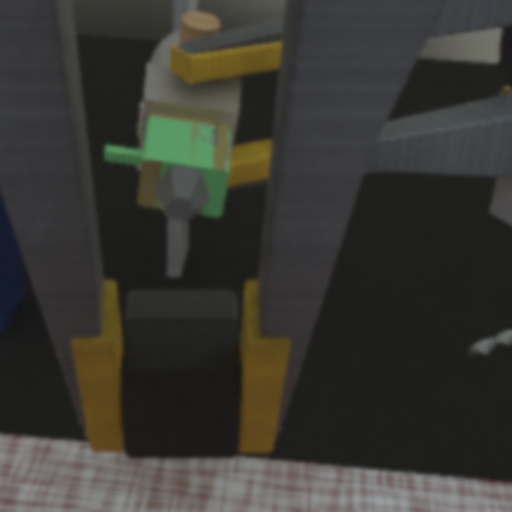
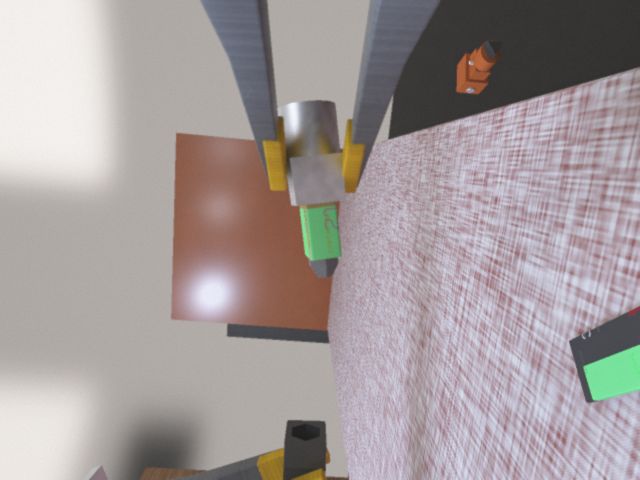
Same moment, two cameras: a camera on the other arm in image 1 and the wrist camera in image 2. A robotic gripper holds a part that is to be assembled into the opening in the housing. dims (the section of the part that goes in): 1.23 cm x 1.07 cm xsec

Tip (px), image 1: [180, 209]
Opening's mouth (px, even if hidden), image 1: [181, 334]
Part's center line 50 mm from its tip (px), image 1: [190, 98]
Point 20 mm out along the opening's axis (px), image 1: [182, 278]
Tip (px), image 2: [325, 276]
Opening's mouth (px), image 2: [305, 431]
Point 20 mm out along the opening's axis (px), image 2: [307, 382]
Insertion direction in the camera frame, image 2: [-0.04, 1.00, 0.07]
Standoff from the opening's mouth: 62.7 mm
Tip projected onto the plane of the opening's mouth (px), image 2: [319, 431]
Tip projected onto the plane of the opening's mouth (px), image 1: [179, 361]
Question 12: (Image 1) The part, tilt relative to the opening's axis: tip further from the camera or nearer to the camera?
Further
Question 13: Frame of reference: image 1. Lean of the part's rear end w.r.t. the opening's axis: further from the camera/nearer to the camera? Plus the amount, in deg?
Nearer, 9 degrees
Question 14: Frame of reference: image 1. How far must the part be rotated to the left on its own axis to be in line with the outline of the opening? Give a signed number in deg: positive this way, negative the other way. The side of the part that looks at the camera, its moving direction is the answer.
8
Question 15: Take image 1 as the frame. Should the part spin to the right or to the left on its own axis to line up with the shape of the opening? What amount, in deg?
Left, 8 degrees
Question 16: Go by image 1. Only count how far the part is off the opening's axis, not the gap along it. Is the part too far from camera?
Yes
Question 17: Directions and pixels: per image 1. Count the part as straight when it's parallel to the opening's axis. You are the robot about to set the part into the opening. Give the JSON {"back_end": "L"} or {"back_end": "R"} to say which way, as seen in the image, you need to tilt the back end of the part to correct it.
{"back_end": "L"}
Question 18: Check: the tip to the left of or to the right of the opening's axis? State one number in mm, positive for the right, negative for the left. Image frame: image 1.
-0.4
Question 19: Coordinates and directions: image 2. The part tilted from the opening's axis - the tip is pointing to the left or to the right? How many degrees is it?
Right, 8 degrees
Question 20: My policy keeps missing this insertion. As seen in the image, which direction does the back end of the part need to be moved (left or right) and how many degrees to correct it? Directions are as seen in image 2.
Right, 8 degrees
